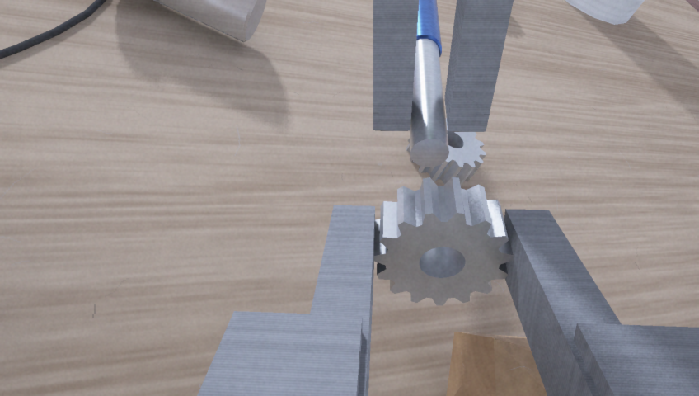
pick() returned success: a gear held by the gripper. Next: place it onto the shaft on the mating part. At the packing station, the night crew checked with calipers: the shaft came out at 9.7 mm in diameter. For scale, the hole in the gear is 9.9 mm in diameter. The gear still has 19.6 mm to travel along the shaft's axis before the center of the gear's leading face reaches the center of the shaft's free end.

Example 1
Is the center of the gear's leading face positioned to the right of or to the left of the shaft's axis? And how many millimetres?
Right, 1.0 mm
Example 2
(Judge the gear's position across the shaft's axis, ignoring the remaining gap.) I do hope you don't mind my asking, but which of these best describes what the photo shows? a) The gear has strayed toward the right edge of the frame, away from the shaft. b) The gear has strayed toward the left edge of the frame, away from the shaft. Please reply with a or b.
a
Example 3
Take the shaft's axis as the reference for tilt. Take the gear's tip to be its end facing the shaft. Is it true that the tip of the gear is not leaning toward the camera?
Yes
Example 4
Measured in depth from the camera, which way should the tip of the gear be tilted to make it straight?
Toward the camera
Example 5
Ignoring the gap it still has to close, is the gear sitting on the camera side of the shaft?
No
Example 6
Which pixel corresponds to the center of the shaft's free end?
(429, 153)
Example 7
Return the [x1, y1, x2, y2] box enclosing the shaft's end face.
[410, 139, 449, 167]
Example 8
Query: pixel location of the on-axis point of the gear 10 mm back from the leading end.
(441, 258)
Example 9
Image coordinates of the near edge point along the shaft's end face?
(428, 139)
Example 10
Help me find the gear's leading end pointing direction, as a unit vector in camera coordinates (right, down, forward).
[0.06, -0.66, 0.75]
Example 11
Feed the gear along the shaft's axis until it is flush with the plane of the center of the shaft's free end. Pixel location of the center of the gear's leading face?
(434, 167)
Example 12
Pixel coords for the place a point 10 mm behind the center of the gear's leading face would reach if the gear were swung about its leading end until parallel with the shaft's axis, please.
(441, 261)
